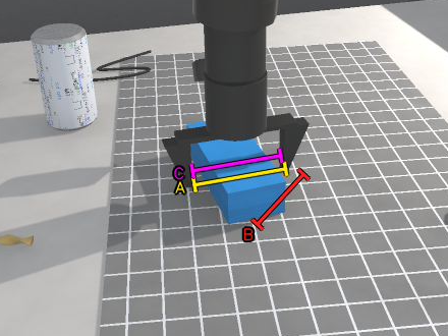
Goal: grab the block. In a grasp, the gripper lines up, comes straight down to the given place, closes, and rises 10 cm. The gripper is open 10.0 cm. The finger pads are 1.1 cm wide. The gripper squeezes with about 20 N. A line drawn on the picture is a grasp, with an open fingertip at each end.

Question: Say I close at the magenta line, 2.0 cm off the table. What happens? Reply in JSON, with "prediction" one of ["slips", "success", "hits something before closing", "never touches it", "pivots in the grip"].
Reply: {"prediction": "success"}
